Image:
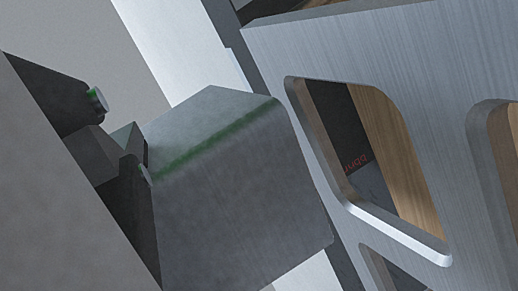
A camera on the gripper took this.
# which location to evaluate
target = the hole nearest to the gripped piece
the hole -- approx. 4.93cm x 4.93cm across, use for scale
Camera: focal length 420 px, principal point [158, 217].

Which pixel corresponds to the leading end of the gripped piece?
[267, 158]
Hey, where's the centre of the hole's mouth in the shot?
[357, 163]
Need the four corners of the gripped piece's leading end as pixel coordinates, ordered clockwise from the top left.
[206, 83], [283, 97], [338, 246], [257, 195]
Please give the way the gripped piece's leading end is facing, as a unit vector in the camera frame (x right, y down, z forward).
[0.84, -0.54, 0.04]
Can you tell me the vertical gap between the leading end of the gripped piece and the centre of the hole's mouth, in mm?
19 mm
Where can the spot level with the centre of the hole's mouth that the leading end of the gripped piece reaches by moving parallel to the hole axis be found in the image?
[324, 121]
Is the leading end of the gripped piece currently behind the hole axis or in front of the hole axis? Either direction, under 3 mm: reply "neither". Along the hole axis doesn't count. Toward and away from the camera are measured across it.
neither
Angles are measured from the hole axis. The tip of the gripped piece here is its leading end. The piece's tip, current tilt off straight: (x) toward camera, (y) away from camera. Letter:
y
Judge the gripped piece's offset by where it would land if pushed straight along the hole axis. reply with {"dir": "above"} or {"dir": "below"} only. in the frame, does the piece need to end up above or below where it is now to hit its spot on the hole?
{"dir": "below"}
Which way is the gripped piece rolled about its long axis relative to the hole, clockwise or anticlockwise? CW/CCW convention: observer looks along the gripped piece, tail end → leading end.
Clockwise
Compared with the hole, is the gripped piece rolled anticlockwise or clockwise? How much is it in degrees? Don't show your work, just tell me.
Clockwise, 3.5°
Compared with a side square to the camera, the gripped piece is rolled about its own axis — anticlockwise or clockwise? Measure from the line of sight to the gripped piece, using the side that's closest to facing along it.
Clockwise
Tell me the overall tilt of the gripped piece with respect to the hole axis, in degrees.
6.3°
